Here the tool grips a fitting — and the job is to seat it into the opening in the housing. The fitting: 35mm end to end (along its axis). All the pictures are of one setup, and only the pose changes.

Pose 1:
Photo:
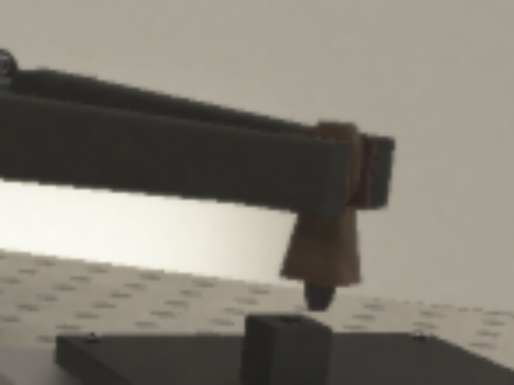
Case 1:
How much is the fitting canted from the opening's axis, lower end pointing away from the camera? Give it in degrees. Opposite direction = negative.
-1
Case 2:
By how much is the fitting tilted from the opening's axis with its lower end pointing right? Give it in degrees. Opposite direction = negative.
0
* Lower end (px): [316, 310]
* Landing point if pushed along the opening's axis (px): [314, 323]

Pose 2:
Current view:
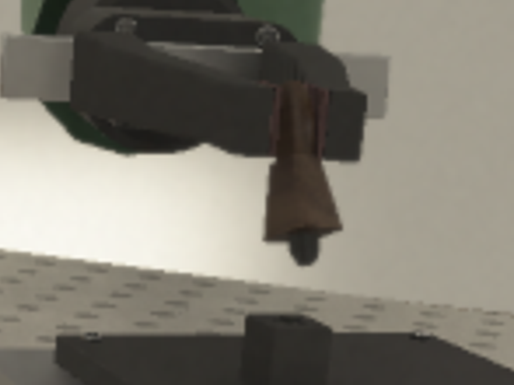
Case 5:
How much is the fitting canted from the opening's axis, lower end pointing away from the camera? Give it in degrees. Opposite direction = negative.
-21
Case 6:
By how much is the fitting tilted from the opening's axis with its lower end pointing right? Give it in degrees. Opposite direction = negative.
12
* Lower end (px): [306, 265]
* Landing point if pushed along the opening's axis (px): [300, 318]
